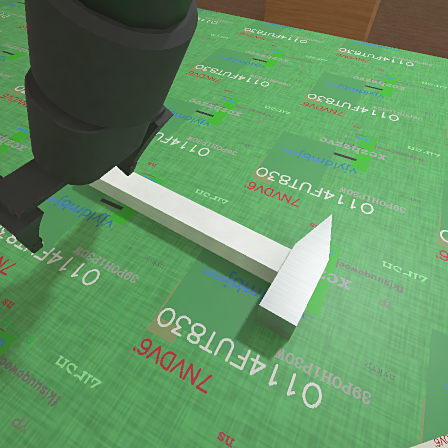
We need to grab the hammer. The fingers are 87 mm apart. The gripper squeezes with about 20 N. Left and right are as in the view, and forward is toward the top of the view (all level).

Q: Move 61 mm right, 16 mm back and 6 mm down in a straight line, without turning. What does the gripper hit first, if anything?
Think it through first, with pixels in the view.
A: Path of the gripper's tip: [81, 201] to [157, 223]
Height above the table: 46 mm to 40 mm
Nothing is in the way.
Answer: Nothing
